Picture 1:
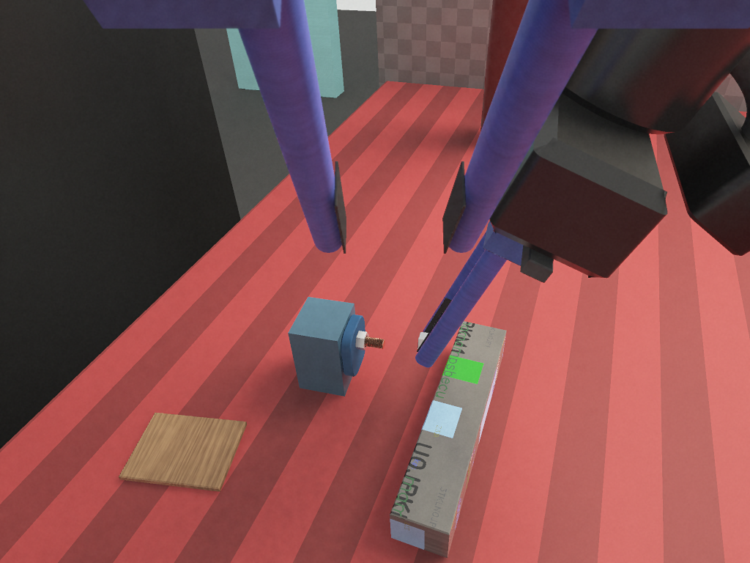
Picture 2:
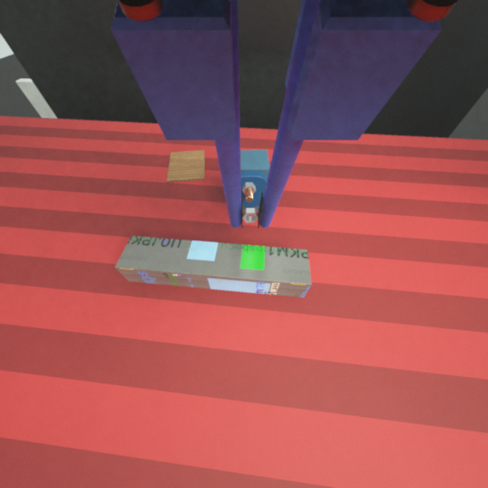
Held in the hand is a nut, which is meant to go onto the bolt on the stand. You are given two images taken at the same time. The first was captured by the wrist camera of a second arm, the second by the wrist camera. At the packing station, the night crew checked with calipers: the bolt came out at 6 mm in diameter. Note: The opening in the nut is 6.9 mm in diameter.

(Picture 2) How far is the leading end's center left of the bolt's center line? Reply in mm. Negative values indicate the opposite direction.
-0.2
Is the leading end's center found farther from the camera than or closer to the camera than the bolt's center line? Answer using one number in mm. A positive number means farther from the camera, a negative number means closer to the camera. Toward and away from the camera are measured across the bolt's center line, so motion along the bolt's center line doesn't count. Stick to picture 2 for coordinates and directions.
-6.8
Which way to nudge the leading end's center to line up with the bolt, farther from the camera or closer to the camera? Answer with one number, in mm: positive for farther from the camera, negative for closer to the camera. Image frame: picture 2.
6.8
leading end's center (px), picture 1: [419, 341]
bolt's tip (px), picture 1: [384, 344]
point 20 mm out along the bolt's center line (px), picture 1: [418, 349]
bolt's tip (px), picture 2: [249, 199]
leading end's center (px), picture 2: [250, 212]
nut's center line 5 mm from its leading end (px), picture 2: [250, 217]
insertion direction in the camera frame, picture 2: [-0.01, -0.80, 0.60]
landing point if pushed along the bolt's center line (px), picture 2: [249, 193]
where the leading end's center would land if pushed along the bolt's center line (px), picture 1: [383, 335]
